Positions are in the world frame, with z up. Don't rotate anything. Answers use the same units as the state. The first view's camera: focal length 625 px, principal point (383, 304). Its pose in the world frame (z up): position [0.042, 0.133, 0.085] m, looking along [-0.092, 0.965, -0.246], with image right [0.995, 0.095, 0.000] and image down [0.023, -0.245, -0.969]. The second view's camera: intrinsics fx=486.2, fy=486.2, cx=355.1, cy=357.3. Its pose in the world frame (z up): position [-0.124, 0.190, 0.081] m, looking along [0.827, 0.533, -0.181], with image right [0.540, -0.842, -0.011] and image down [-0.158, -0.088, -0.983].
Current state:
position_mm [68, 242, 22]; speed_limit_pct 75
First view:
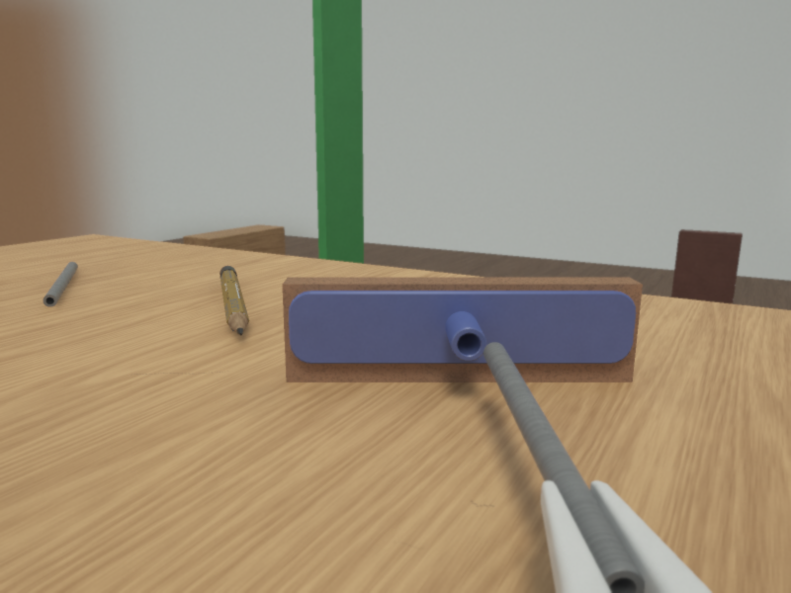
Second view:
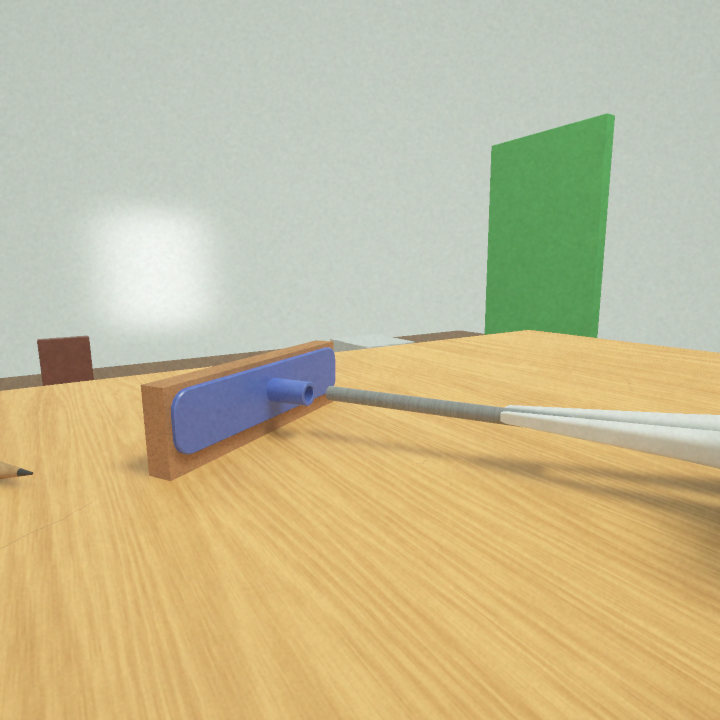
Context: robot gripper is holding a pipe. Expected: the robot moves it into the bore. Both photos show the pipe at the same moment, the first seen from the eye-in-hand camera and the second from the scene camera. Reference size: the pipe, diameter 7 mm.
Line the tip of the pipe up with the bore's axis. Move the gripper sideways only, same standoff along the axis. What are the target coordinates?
[61, 241, 22]
